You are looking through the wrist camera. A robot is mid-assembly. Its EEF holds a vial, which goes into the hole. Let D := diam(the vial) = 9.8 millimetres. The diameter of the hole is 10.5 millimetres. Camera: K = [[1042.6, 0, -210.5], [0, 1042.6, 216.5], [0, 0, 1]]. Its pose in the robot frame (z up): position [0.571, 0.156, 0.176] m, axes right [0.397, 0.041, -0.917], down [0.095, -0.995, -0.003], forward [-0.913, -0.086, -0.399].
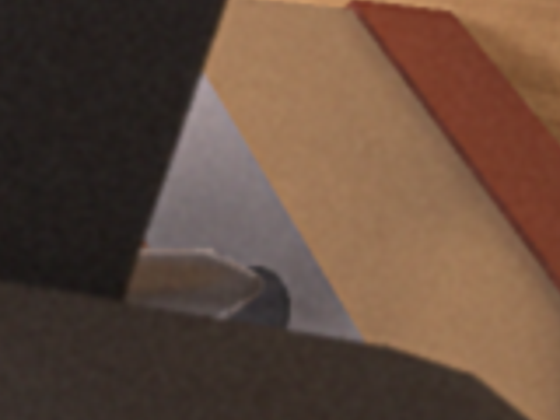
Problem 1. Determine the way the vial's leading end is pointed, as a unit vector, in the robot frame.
[0.00, 0.00, -1.00]

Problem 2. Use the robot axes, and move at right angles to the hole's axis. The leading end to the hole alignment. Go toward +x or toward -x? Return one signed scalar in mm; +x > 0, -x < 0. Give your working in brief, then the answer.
Move toward the bottom of the picture ≈ 2.7 mm, along [0.19, -0.98, 0.00]
Move away from the viewer ≈ 0.4 mm, along [-0.98, -0.19, 0.00]
x: 2.7 × 0.19 + 0.4 × -0.98 = 0.1 mm
Answer: 0.1

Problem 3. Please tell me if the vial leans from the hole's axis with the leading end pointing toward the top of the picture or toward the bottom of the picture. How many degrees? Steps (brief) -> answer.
Leading end at x=257, y=284
20 mm back along its center line: x=137, y=288
If it were straight, that would be at x=137, y=288
The difference has a component of 0.0 px toward the top of the picture
At about 8.18 px/mm, that's 0.0 / 8.18 = 0.0 mm
Its back end leans asin(0.0 / 20) = 0° that way
Answer: 0 degrees

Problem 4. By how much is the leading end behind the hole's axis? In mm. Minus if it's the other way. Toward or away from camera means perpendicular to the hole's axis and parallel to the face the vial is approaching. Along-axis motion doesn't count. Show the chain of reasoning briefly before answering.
Leading end at x=257, y=284, hole at x=257, y=305
Gap along the axis ≈ 0.1 mm
Pushed straight in, it lands at x=258, y=284
Its miss has a component of 2.6 px toward the viewer
Scale that way ≈ 6.18 px/mm
Offset = 2.6 / 6.18 = 0.4 mm
Answer: -0.4

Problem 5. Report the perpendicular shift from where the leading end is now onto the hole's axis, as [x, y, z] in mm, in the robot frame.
[0.1, -2.7, 0.0]

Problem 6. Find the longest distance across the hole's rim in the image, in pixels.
81 px

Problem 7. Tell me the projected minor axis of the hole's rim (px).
64 px

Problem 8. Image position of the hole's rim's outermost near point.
x=290, y=304

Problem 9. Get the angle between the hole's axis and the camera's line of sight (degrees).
43 degrees

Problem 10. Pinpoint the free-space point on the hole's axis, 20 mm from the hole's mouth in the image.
x=137, y=310

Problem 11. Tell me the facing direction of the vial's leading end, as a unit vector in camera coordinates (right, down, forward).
[0.92, 0.00, 0.40]
